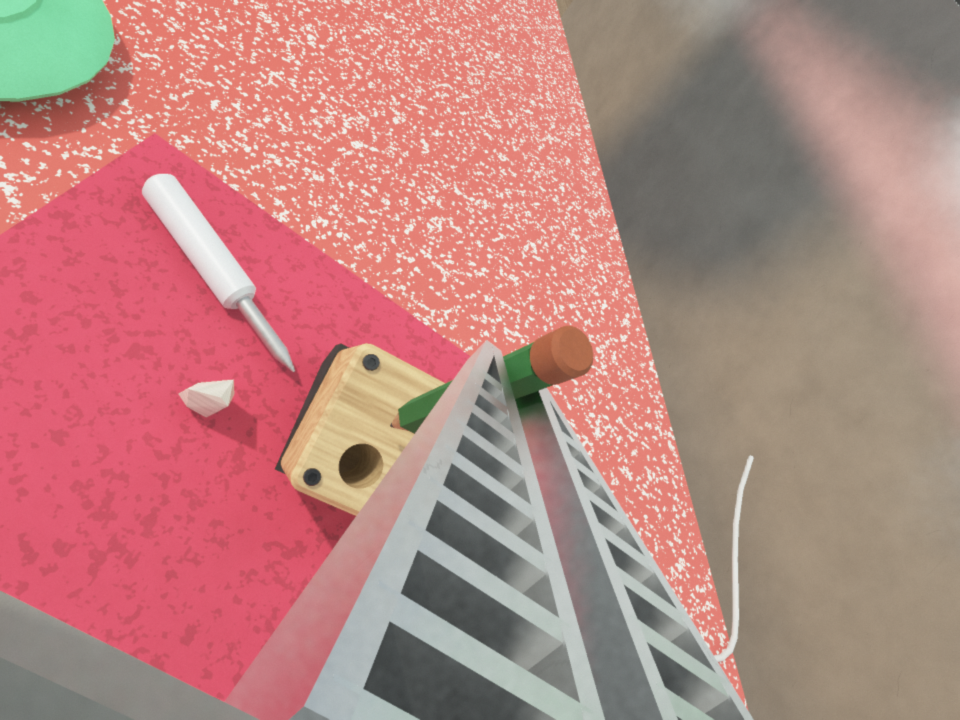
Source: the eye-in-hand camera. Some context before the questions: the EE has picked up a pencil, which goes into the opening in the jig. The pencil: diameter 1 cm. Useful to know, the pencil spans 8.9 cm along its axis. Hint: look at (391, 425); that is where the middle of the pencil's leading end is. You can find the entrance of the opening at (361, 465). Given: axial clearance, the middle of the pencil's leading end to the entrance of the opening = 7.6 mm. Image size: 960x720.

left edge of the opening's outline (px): (338, 467)
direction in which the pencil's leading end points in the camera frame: [-0.50, 0.25, 0.83]
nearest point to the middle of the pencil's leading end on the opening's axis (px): (366, 469)
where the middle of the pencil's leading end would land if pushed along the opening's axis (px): (385, 424)
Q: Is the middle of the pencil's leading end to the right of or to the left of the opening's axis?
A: right
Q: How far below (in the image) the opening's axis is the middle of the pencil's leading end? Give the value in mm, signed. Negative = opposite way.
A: -12.7
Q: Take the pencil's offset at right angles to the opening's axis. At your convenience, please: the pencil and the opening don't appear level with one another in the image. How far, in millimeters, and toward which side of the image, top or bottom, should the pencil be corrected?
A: Toward the bottom, 12.7 mm
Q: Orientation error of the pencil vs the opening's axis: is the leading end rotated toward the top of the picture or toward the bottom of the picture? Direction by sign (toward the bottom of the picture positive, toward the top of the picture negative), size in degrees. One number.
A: 13
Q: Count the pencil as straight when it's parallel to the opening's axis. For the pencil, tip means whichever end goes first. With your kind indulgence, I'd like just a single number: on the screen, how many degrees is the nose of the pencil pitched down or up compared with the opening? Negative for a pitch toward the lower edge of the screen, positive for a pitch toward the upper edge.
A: -13°
